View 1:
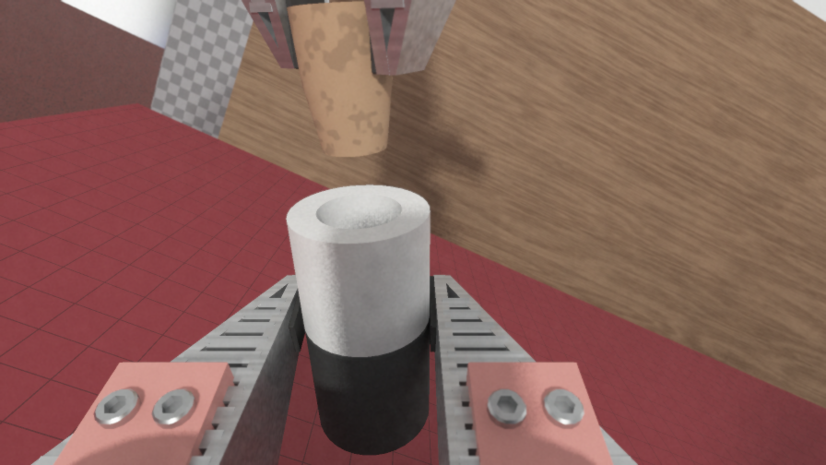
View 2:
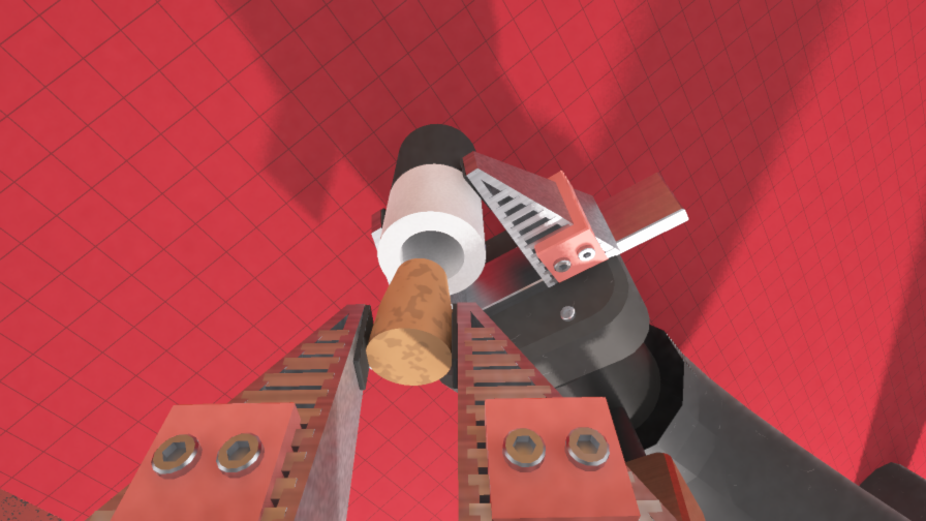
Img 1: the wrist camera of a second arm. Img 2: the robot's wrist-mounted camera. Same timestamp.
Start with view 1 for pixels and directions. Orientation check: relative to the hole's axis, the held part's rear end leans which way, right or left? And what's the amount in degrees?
Left, 1.9°
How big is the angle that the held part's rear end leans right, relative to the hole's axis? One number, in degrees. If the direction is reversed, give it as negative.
-1.9
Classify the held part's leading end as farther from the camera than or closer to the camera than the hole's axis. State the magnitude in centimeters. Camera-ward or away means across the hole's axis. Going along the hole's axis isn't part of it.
Farther, 0.32 cm
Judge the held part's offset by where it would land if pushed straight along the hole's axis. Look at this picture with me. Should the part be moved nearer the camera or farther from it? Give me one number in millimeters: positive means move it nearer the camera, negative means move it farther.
+3.2 mm
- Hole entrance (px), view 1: (359, 210)
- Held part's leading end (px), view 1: (355, 148)
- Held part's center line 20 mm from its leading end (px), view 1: (342, 32)
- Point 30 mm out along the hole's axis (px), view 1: (346, 43)
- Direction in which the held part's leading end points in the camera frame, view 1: [0.05, 0.90, 0.43]
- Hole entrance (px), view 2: (431, 257)
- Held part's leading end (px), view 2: (421, 278)
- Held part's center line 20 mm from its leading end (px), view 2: (411, 342)
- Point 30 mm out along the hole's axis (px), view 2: (426, 345)
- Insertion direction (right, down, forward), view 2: [-0.01, -0.62, 0.79]
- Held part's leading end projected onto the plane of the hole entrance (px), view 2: (423, 249)
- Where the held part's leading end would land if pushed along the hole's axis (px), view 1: (359, 203)
